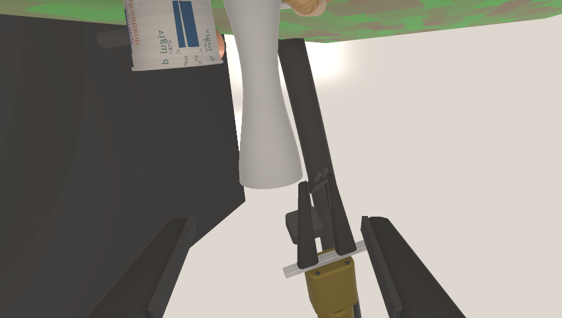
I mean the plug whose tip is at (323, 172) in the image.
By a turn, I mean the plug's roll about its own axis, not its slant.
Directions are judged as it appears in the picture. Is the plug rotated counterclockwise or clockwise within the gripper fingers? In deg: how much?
Counterclockwise, 15 degrees
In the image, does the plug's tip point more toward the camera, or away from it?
Toward
